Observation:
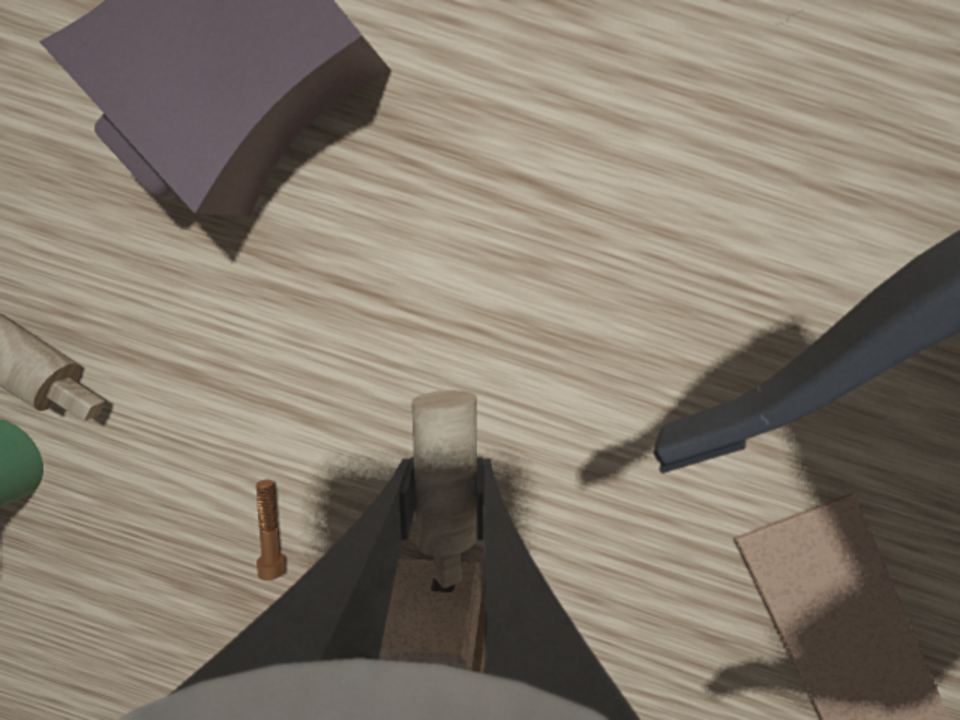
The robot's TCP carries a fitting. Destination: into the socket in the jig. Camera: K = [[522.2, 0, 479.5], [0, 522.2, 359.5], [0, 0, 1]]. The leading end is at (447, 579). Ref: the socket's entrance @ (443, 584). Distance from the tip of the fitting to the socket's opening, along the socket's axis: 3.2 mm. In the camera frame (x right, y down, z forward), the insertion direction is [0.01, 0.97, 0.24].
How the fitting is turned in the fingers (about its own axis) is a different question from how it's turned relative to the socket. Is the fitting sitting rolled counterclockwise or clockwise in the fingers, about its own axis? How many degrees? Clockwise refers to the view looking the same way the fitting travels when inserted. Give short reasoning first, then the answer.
Across its leading end, its midline runs from (438, 583) to (457, 575)
Square in the fingers, that would run from (437, 579) to (458, 579)
So it's rolled about 31° counterclockwise
=> counterclockwise, 31°

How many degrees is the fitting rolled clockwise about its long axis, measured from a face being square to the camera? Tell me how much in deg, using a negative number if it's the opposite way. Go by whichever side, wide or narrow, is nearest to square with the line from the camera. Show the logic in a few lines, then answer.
Across its leading end, its midline runs from (438, 583) to (457, 575)
Square to the camera, that would run from (437, 579) to (458, 578)
So it's rolled about 27° counterclockwise
=> -27

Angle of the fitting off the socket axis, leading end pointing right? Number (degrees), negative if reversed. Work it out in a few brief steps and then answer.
Leading end at (447, 579)
50 mm back along its center line: (445, 432)
If it were straight, that would be at (443, 431)
The difference has a component of 2.1 px right
At about 3.41 px/mm, that's 2.1 / 3.41 = 0.6 mm
Its back end leans asin(0.6 / 50) = 1° that way, so its leading end points left
=> -1

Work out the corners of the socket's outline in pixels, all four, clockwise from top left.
(434, 576), (456, 577), (453, 592), (430, 591)

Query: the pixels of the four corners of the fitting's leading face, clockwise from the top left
(433, 577), (452, 570), (462, 581), (443, 589)

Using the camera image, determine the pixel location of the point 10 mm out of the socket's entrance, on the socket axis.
(442, 556)

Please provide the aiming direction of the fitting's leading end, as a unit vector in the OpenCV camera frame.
[0.00, 0.97, 0.25]

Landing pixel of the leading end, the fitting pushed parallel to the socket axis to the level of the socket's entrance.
(448, 588)
